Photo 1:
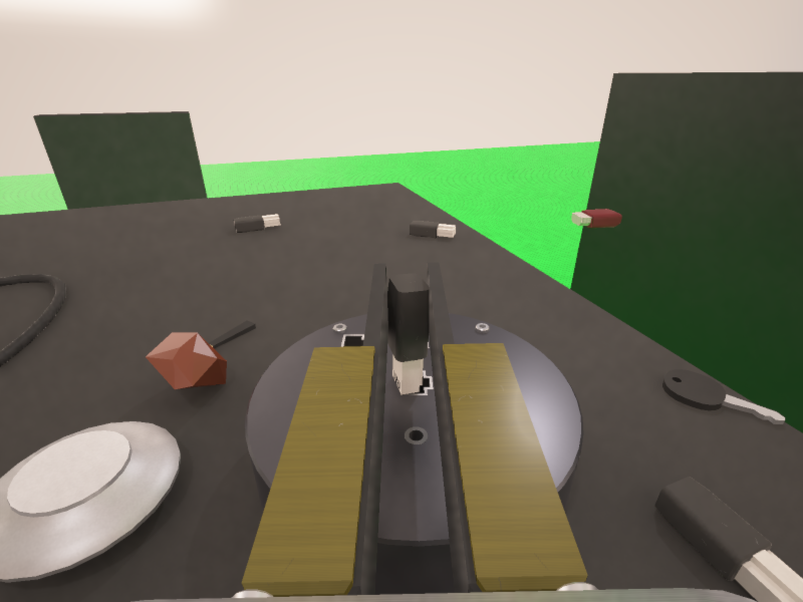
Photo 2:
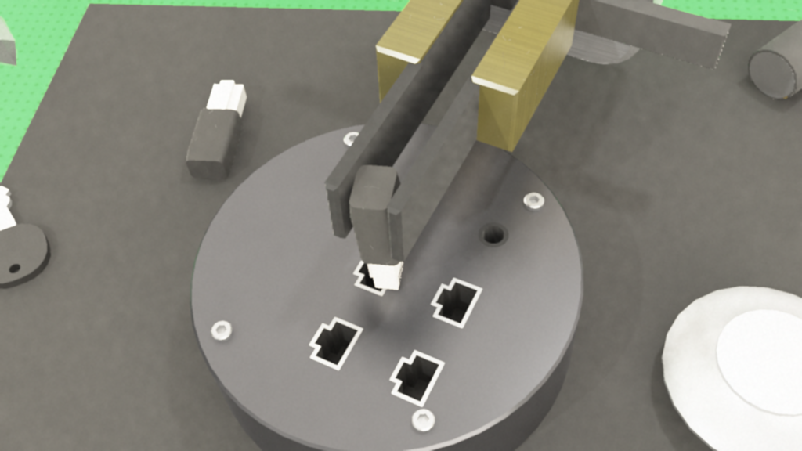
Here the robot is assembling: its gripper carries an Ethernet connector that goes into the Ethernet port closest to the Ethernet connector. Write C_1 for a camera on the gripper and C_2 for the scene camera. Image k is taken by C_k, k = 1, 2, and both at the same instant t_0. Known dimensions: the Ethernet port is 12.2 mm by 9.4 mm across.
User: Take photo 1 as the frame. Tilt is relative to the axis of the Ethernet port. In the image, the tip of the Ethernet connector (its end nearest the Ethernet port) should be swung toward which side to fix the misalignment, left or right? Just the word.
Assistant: right

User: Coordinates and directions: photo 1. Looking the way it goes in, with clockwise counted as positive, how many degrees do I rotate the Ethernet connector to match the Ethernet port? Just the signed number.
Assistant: +16

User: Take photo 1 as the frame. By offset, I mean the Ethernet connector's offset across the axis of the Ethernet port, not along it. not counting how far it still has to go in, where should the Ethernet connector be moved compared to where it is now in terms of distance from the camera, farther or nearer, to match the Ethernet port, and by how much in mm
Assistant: farther, 1.2 mm

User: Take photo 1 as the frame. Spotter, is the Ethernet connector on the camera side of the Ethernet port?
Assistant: Yes

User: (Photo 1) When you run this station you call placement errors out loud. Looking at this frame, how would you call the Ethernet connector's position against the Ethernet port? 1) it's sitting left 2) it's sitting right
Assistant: 1
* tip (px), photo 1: [405, 383]
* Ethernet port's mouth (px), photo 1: [414, 382]
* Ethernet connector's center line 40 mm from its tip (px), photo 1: [408, 284]
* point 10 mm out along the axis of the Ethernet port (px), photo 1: [414, 360]
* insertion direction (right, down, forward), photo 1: [0.00, 0.89, 0.46]
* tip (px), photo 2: [390, 272]
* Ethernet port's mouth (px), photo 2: [379, 271]
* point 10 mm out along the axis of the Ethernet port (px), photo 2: [376, 252]
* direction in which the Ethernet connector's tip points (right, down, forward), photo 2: [0.10, 0.59, 0.80]
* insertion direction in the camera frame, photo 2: [0.06, 0.59, 0.80]
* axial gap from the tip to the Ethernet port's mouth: 0.4 mm
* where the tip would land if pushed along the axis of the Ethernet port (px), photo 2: [390, 272]
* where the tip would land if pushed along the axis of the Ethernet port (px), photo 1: [405, 384]
